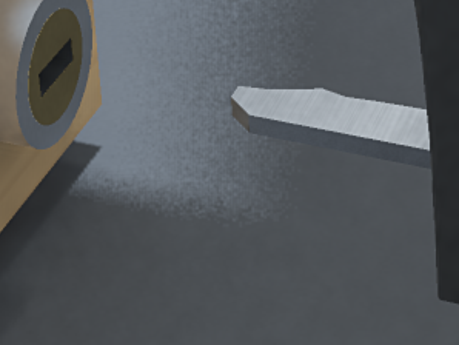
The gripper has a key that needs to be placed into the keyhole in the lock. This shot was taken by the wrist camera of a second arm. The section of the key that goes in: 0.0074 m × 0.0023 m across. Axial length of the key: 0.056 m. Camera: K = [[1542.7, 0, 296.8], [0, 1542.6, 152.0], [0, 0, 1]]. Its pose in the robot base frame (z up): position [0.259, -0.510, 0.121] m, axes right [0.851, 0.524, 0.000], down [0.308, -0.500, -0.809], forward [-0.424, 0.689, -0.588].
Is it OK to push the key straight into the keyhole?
Yes. It's lined up and straight, so guide it straight in.

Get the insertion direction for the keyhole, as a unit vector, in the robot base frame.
[-0.98, -0.22, 0.00]

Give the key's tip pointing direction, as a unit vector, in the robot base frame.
[-0.98, -0.22, 0.00]

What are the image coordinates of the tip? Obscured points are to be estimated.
[235, 100]

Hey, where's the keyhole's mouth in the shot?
[55, 67]

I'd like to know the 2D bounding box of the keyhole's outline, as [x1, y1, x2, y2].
[38, 37, 72, 97]

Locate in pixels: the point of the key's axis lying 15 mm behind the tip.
[367, 125]

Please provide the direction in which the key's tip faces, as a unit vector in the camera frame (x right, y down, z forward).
[-0.95, -0.19, 0.26]

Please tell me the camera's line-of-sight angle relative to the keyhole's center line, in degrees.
65 deg

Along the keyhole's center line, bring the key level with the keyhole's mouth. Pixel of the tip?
[55, 65]

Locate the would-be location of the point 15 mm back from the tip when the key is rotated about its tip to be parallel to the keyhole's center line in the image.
[367, 126]
